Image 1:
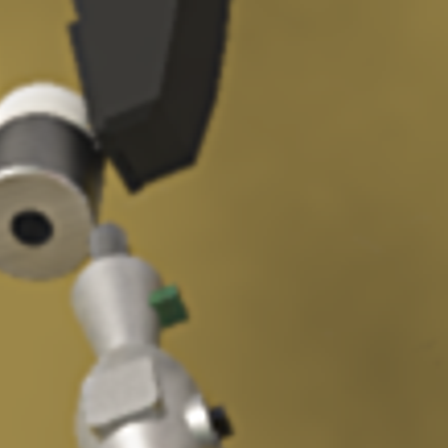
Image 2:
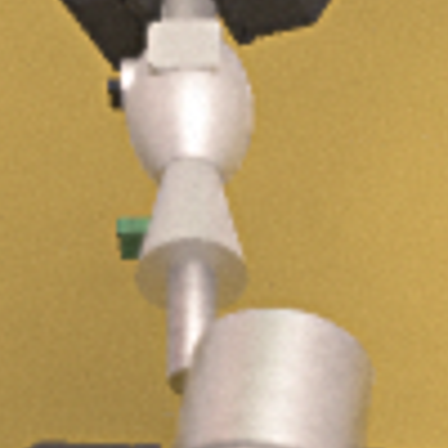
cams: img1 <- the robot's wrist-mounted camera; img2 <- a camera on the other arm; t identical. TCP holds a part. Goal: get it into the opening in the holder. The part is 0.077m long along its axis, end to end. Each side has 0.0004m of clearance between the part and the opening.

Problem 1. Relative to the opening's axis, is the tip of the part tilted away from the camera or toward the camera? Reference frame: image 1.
Away
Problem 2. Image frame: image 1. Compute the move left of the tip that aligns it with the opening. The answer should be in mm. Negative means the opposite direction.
10.0
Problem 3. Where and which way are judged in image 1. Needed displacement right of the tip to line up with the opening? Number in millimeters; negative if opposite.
-10.0
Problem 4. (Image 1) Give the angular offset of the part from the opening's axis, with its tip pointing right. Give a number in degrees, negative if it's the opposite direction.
-9
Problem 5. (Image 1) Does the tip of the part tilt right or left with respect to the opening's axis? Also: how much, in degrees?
Left, 9 degrees
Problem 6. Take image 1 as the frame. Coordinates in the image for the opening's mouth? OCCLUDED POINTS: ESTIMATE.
(31, 228)
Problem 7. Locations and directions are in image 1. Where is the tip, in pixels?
(107, 238)
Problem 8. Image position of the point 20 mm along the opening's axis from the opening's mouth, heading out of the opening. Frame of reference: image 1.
(13, 320)
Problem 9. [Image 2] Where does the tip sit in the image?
(192, 382)
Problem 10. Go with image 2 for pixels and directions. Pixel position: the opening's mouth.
(282, 366)
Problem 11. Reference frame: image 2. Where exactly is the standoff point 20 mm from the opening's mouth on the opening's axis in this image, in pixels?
(307, 213)
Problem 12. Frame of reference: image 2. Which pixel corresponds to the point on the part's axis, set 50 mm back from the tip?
(189, 53)
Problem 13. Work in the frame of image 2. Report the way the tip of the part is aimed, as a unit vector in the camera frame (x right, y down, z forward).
[0.06, 0.82, -0.56]
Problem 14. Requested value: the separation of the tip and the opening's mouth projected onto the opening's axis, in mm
0.6 mm
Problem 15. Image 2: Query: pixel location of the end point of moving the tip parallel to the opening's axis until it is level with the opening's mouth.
(191, 386)
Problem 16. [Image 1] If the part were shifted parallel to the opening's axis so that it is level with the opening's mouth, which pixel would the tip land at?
(108, 236)
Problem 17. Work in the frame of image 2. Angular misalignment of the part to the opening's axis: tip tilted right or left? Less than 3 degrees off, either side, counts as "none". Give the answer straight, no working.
Right
